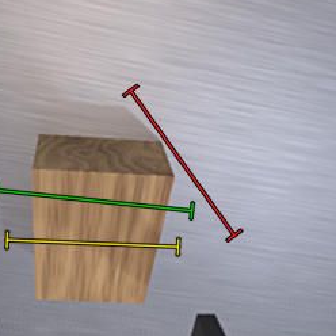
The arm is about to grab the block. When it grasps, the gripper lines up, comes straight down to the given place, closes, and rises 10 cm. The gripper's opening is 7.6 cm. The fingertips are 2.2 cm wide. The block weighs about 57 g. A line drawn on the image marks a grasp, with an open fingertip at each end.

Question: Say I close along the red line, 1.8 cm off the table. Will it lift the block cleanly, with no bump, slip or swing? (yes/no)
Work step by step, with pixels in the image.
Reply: Open fingertips: (130, 90) and (234, 235)
Way in: clear.
The fingers overlap it by 1.2 cm from their tips.
They only catch its edge, so the first finger pushes it aside.
Answer: no
